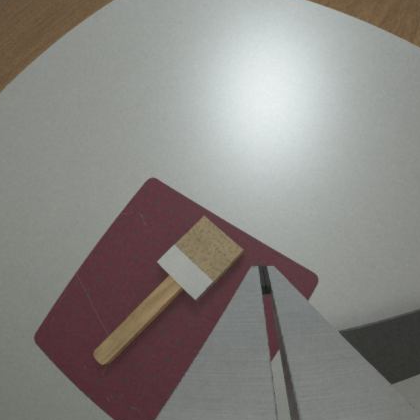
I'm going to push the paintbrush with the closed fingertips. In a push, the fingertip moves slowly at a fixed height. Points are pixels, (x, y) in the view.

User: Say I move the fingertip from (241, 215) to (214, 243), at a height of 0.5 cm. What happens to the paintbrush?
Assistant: It slides along with almost no turn.
